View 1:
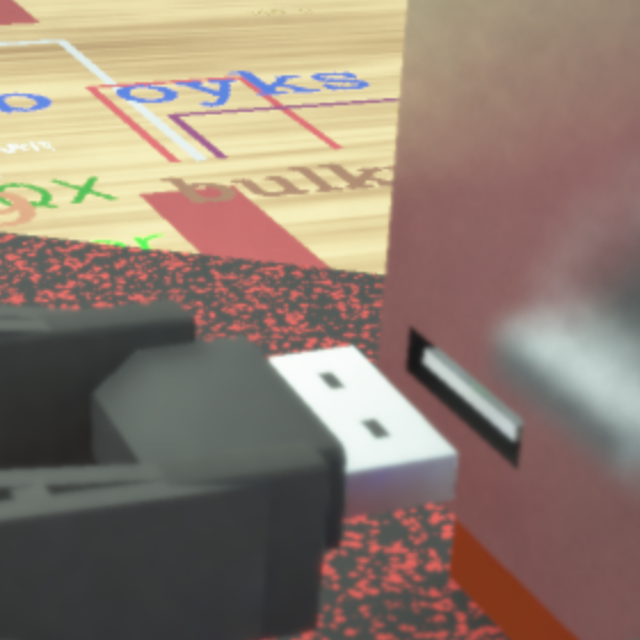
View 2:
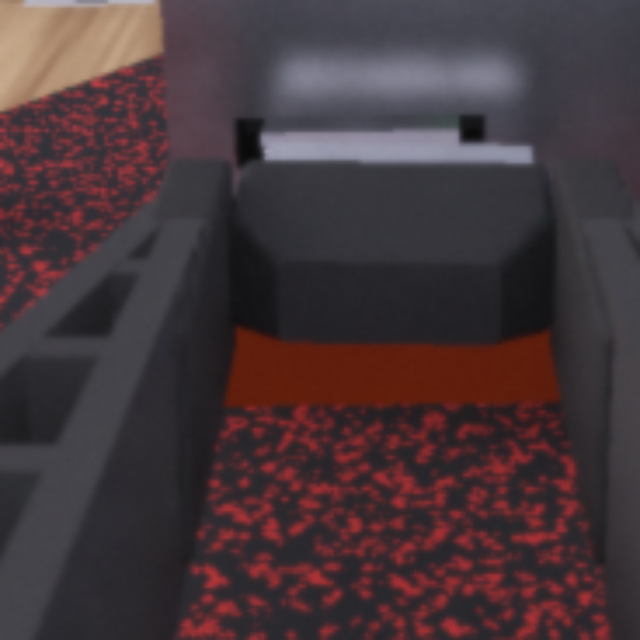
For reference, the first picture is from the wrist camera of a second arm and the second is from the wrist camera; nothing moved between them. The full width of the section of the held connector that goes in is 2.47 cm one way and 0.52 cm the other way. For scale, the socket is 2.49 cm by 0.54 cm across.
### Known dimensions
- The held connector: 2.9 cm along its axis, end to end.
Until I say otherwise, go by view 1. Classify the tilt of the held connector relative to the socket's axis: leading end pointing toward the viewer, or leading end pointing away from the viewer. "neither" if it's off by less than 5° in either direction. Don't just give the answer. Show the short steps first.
If it were straight, the held connector would be seen about 64° from end-on
It's seen about 67° from end-on
Its tail end leans 67 - 64 = 3° away from the viewer, so its leading end points toward the viewer
So: neither

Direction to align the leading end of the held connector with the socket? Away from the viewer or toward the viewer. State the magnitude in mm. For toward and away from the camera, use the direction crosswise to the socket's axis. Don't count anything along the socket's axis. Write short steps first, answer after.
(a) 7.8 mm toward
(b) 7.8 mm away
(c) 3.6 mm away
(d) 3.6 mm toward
View 1: leading end at x=402, y=419, socket at x=461, y=394
View 2: leading end at x=399, y=168, socket at x=360, y=141
Let g be the gap along the axis, d the offset away from view 1's camera, and s the offset downward in view 1
s ≈ 1.7 mm
In view 1 it looks 6.1 mm out along the axis: 0.89 g + 0.46 d = 6.1
In view 2 it looks 3.9 mm across the axis (right is positive): -0.83 d + 0.55 s = 3.9
Solving: g = 8.7 mm, d = -3.6 mm
So: c

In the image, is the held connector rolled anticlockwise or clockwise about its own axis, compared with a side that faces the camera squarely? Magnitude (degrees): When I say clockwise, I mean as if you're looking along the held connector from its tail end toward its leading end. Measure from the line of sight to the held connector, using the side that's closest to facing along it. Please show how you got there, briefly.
Across its leading end, its midline runs from x=400, y=442 to x=403, y=396
Square to the camera, that would run from x=406, y=445 to x=398, y=393
So it's rolled about 30° clockwise
So: clockwise, 30°

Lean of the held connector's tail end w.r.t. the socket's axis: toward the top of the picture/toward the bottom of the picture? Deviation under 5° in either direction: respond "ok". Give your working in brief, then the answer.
Leading end at x=402, y=419
20 mm back along its center line: x=212, y=449
If it were straight, that would be at x=214, y=446
The difference has a component of 3.1 px toward the bottom of the picture
At about 10.5 px/mm, that's 3.1 / 10.5 = 0.3 mm
Its tail end leans asin(0.3 / 20) = 1° that way, so its leading end points toward the top of the picture
So: ok
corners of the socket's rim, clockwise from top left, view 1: x=409, y=324, x=524, y=421, x=517, y=470, x=405, y=370
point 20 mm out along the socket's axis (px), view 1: x=282, y=419
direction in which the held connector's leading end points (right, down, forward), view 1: [0.92, -0.17, 0.35]
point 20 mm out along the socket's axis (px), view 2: x=354, y=213
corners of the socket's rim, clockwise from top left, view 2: x=233, y=117, x=485, y=113, x=485, y=165, x=236, y=169
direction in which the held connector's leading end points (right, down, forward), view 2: [0.03, -0.32, 0.95]
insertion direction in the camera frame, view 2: [0.01, -0.29, 0.96]
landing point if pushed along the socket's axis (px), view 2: x=399, y=139
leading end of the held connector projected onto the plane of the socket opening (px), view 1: x=479, y=408

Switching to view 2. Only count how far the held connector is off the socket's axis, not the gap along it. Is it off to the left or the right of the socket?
right

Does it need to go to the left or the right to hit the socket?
left
